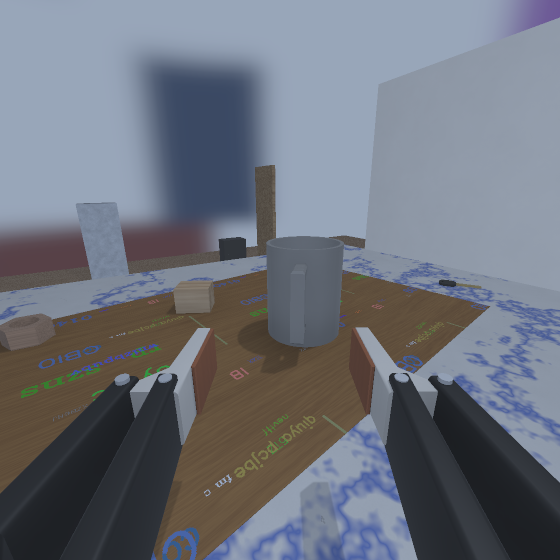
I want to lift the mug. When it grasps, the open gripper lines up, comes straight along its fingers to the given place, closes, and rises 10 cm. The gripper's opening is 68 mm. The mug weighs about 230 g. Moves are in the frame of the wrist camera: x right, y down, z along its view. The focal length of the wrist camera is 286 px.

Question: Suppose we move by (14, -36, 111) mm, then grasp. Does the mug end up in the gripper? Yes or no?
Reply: Yes

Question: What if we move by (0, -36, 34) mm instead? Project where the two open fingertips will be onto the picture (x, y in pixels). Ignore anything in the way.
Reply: (228, 278) and (336, 277)

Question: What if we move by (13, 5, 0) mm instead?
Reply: (240, 358) and (375, 358)

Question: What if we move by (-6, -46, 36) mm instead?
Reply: (218, 262) and (326, 262)

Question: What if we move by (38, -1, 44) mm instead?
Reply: (288, 330) and (391, 330)

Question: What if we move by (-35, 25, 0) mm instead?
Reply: (147, 398) and (281, 397)

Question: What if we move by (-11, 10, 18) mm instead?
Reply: (204, 357) and (323, 357)

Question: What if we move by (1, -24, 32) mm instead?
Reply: (229, 297) and (339, 296)

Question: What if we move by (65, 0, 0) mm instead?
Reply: (344, 348) and (479, 348)
